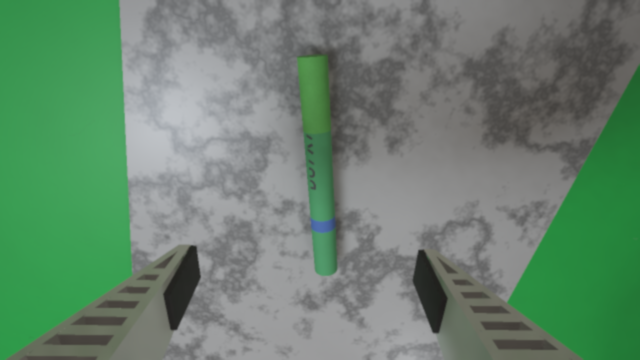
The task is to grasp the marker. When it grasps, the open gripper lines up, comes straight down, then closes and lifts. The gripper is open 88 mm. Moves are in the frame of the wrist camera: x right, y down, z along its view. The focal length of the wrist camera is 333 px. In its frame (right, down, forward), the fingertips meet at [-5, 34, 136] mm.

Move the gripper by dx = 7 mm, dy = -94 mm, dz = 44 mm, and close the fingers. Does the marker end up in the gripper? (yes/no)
yes
